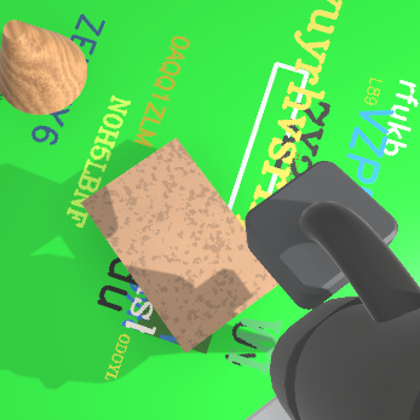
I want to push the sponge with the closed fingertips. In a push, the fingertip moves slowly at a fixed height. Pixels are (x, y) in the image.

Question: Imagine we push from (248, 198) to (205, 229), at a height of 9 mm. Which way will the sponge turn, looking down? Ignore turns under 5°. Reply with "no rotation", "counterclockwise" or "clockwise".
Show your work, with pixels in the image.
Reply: In the image, it goes mostly left.
The center of mass is at (181, 244).
The push's line passes through the center of mass.
Pushing left, through the center of mass, slides it with almost no turn.
Answer: no rotation
